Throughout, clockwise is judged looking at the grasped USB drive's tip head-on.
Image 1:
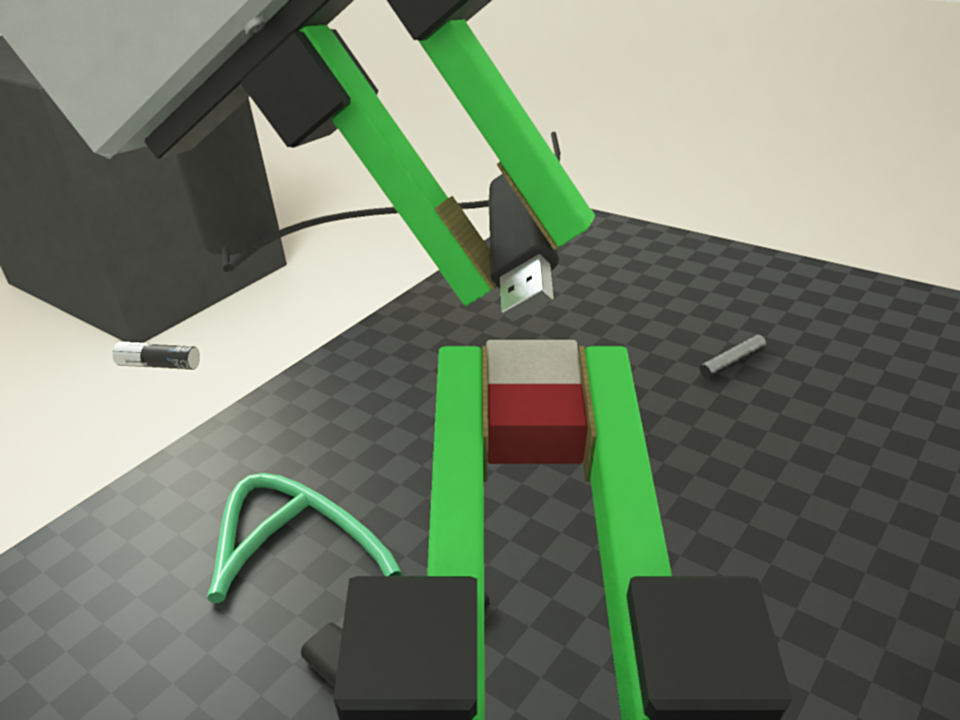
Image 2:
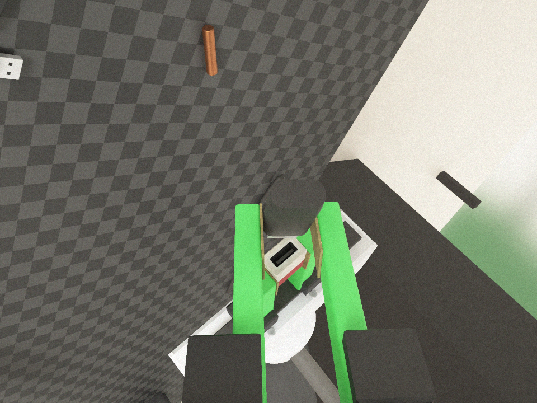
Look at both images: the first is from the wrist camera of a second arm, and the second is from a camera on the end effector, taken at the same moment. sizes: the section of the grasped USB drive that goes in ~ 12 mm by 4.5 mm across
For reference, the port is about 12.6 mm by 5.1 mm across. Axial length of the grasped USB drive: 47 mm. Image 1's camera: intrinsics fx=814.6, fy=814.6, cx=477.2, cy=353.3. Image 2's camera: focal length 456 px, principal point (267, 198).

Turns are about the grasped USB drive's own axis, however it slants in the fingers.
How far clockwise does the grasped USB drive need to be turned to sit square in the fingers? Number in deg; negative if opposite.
0.2

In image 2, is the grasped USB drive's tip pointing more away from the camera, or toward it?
Away
